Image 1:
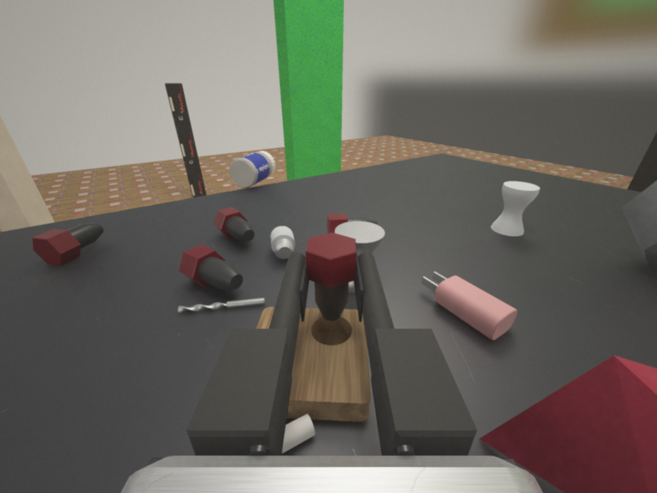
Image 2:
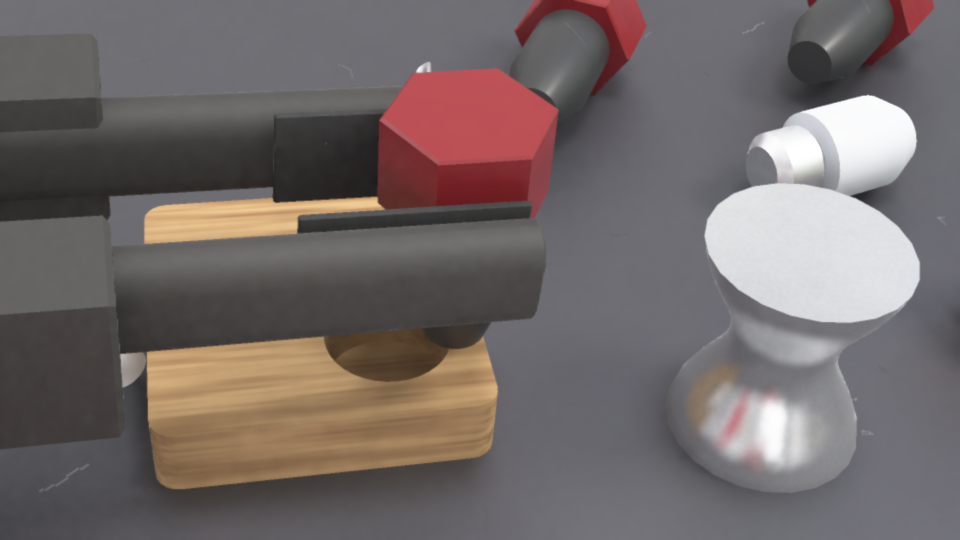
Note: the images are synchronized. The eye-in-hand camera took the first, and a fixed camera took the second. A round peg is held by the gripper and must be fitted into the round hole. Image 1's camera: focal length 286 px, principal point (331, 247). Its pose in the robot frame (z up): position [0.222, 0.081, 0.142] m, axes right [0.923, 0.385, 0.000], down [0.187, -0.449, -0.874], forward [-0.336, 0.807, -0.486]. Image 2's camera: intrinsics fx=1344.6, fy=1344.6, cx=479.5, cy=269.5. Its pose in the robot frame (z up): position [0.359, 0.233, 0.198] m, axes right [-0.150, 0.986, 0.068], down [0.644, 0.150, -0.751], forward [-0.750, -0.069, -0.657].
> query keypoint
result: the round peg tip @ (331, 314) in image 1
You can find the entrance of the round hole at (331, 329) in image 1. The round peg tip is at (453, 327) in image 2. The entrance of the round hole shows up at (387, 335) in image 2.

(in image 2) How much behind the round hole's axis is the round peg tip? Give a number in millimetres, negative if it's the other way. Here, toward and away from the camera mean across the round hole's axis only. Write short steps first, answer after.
Image 2: tip at (453, 327), round hole at (387, 335)
Image 1: tip at (331, 314), round hole at (331, 329)
Let g be the gap along the axis, d the offset away from image 2's camera, and s the offset to the right in image 2
s ≈ 12.8 mm
In image 2 it looks 2.1 mm out along the axis: 0.72 g + 0.7 d - 0.02 s = 2.1
In image 1 it looks 0.0 mm across the axis (right is positive): -0.97 d + 0.24 s = 0.0
Solving: g = 0.2 mm, d = 3.2 mm
Final answer: +3.2
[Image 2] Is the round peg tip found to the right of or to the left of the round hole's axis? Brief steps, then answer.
Tip at (453, 327), round hole at (387, 335)
Gap along the axis ≈ 0.1 mm
Pushed straight in, it lands at (453, 327)
Its miss has a component of 65.5 px to the right
Scale that way ≈ 5.1 px/mm
Offset = 65.5 / 5.1 = 12.8 mm
Final answer: right
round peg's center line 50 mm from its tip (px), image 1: (331, 246)
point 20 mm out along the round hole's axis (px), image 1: (331, 303)
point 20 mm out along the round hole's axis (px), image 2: (390, 258)
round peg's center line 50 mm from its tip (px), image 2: (469, 118)
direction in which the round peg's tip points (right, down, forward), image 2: [-0.07, 0.75, 0.66]
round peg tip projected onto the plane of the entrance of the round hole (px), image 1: (331, 314)
